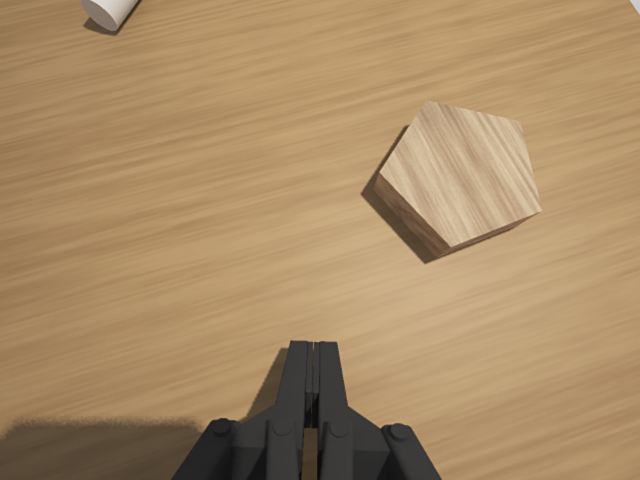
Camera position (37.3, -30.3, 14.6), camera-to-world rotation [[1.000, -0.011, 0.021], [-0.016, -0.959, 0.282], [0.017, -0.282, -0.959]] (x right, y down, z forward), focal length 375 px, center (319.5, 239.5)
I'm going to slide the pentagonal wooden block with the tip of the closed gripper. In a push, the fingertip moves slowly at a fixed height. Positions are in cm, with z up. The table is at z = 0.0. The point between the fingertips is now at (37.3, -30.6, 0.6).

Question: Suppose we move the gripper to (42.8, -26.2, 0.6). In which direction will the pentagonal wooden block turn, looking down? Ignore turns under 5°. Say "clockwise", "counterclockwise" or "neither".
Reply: counterclockwise
